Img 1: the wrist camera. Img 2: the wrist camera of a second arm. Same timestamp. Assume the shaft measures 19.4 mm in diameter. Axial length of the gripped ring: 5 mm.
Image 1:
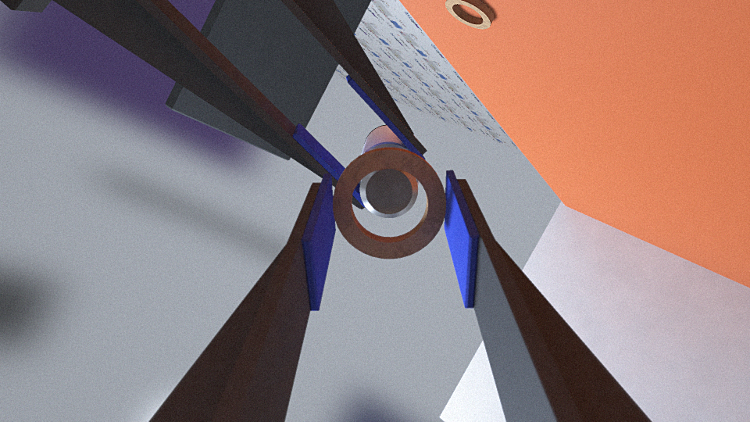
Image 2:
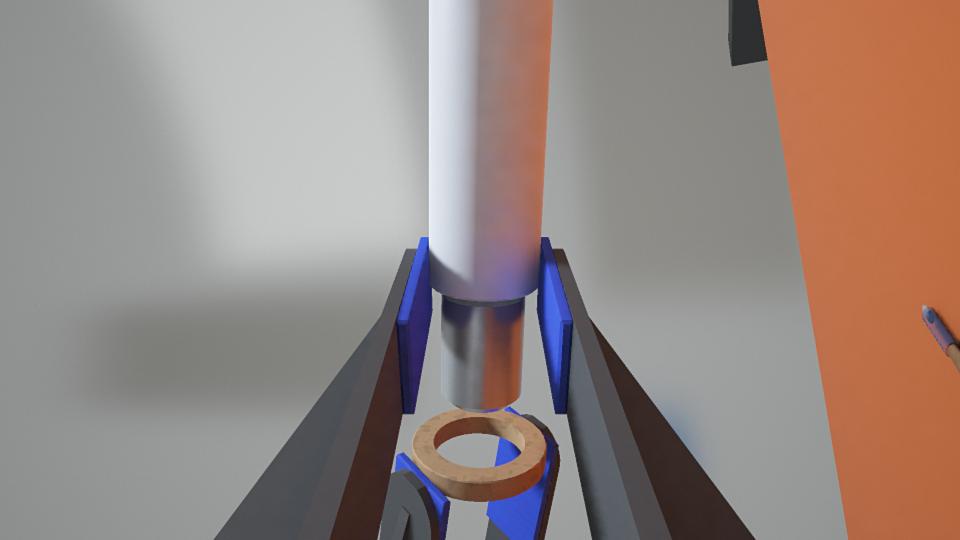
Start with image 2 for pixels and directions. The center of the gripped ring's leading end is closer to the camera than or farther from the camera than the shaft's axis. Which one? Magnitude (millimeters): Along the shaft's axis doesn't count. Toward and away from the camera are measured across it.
farther, 0.1 mm
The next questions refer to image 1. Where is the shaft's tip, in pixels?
(389, 191)
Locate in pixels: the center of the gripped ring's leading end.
(389, 201)
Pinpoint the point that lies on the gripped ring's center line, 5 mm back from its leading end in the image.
(389, 206)
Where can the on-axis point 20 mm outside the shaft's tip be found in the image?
(389, 208)
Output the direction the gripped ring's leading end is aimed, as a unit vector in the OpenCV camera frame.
[0.02, -0.28, 0.96]
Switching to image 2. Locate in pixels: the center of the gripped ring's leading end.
(479, 440)
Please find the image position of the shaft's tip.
(480, 396)
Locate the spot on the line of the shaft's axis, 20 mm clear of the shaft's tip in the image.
(478, 469)
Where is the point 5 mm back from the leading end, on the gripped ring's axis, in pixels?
(478, 458)
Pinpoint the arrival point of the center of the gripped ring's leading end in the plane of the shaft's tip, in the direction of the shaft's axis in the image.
(480, 396)
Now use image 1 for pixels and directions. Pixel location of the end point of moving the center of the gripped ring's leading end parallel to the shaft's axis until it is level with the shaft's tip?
(388, 192)
